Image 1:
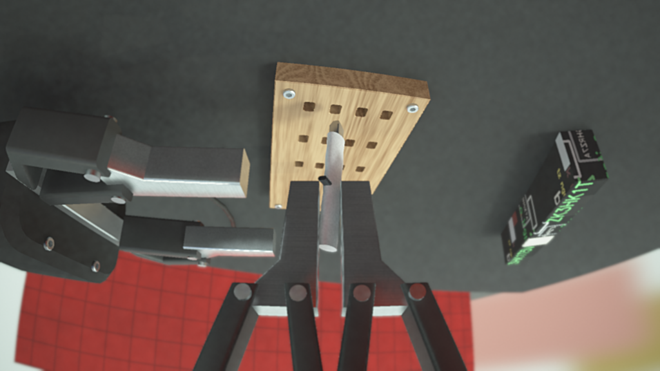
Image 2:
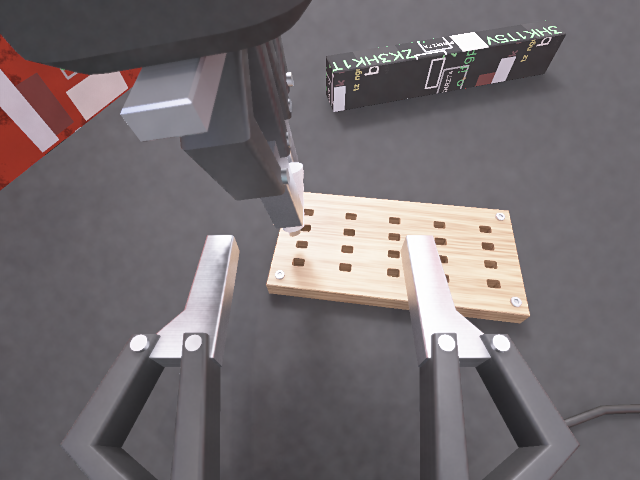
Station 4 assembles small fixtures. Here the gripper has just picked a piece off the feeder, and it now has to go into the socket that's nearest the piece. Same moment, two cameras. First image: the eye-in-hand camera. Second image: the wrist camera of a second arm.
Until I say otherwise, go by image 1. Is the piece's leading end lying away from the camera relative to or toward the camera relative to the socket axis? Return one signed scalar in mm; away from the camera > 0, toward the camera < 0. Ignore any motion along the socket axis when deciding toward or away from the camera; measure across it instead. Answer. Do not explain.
-3
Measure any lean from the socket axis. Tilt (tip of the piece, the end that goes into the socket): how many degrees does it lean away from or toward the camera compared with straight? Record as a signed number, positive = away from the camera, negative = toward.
-3.0°
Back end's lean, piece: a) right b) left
b
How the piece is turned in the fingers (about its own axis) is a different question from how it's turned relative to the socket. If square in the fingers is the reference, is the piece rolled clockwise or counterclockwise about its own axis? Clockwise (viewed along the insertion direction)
Counterclockwise
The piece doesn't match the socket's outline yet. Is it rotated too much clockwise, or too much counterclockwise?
It's rotated too much counterclockwise.
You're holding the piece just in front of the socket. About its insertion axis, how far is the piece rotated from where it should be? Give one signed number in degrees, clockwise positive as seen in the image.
-30.0°
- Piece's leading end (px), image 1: (337, 122)
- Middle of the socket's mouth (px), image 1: (335, 109)
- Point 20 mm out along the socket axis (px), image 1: (335, 153)
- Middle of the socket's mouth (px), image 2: (301, 244)
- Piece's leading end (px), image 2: (294, 234)
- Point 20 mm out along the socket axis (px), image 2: (298, 220)
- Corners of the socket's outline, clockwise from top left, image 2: (296, 240), (308, 241), (307, 248), (295, 247)
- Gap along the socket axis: 9 mm
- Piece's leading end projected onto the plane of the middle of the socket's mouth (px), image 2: (295, 243)
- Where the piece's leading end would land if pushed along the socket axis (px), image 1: (337, 104)
